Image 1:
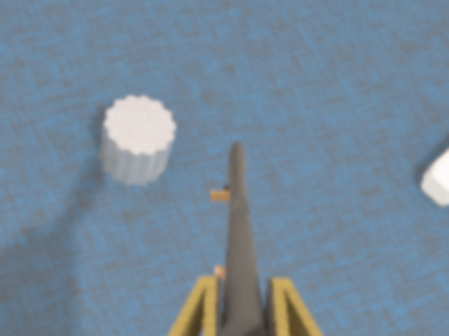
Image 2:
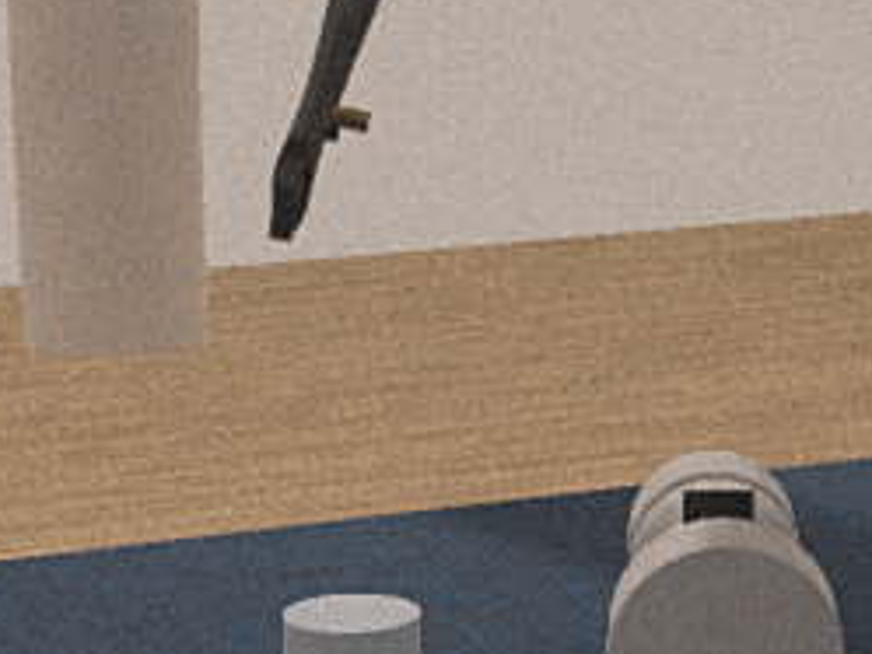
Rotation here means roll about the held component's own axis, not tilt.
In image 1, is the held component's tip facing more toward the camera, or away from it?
Away
